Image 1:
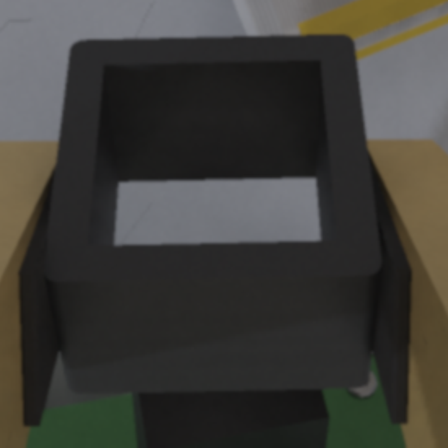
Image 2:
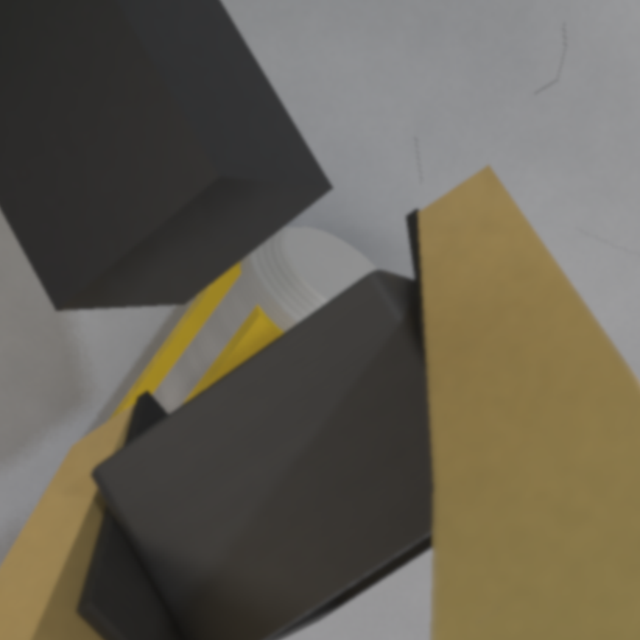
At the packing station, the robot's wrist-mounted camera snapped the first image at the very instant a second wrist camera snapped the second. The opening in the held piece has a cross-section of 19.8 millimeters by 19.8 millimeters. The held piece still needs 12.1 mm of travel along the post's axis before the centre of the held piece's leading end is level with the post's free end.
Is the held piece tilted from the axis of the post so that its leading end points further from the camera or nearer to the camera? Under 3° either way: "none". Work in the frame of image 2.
none
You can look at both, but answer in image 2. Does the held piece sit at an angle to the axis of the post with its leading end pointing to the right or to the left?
Left
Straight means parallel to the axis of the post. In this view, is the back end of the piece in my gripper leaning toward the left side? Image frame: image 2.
No
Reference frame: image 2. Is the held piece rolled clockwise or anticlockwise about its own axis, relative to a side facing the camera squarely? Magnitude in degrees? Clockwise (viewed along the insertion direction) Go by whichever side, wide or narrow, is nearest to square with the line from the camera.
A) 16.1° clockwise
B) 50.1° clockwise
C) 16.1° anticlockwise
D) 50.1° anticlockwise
C
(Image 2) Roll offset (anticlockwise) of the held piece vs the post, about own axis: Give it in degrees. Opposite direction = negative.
-10.8
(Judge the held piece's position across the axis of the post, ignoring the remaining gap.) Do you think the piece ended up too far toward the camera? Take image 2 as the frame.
No
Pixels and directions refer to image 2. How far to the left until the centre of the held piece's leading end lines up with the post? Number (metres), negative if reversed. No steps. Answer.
+0.0010
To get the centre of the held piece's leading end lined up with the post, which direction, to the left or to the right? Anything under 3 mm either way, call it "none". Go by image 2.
none
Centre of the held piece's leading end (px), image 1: [217, 263]
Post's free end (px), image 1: [221, 351]
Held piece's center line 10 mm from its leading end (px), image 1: [214, 197]
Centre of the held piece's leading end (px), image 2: [288, 374]
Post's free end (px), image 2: [200, 247]
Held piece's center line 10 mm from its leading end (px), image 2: [355, 482]
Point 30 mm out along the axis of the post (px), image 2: [391, 579]
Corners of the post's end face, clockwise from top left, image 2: [55, 311], [219, 176], [333, 188], [184, 304]
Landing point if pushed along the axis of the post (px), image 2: [215, 247]
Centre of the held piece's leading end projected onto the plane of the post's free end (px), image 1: [217, 331]
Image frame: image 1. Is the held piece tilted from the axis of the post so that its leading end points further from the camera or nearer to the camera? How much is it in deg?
1.1° nearer
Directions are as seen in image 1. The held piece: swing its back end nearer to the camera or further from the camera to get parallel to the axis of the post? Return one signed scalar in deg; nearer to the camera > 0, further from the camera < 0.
+1.1
